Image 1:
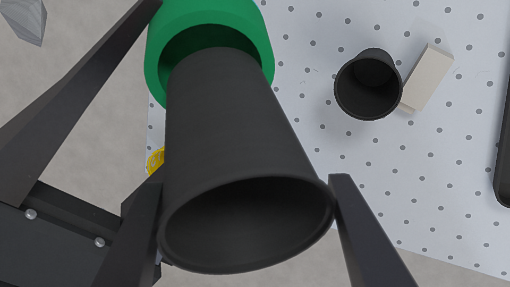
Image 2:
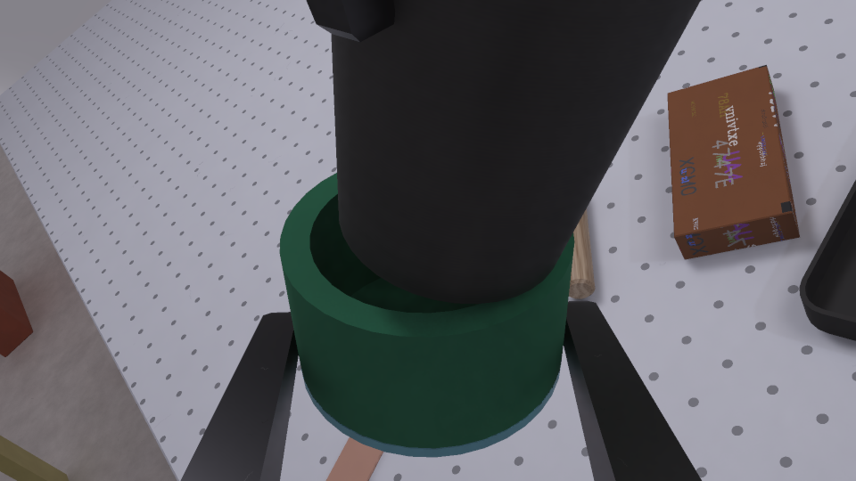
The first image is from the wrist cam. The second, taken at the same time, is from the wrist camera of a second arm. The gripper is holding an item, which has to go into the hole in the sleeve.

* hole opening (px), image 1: (210, 71)
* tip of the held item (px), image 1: (215, 86)
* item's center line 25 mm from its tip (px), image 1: (227, 135)
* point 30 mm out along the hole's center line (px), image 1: (214, 119)
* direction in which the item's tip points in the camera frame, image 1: [-0.21, -0.74, 0.64]
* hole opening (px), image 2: (426, 231)
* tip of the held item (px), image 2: (451, 221)
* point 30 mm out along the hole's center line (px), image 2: (420, 68)
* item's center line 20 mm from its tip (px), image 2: (474, 119)
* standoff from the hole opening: 3.6 mm
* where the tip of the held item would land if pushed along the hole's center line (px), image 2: (451, 238)
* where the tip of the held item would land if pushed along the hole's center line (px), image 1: (215, 81)
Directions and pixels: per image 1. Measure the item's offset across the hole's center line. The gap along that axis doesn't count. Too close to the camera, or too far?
Too far.
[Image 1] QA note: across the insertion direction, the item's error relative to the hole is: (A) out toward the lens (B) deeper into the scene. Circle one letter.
B
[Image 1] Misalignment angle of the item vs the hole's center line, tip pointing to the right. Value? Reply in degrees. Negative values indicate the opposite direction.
-5
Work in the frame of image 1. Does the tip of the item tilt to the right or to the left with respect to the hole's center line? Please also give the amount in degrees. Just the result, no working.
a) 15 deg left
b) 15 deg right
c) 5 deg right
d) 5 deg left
d
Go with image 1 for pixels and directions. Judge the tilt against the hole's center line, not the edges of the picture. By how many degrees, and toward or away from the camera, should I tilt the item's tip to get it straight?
10 degrees, away from the camera.
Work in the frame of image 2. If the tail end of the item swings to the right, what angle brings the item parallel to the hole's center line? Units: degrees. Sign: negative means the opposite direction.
-11
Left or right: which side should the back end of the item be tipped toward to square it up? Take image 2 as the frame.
Left
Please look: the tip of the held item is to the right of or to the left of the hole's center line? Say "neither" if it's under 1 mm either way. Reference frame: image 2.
right
